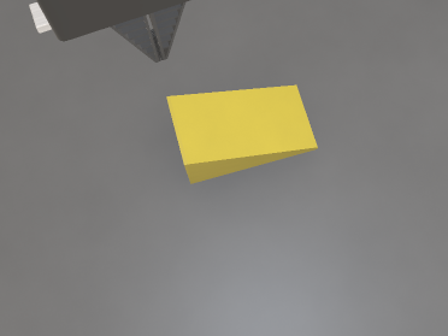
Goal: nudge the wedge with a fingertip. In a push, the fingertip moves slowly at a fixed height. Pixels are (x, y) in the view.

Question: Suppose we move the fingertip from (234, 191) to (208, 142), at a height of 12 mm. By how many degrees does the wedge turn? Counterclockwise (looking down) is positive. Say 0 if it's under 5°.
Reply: -15
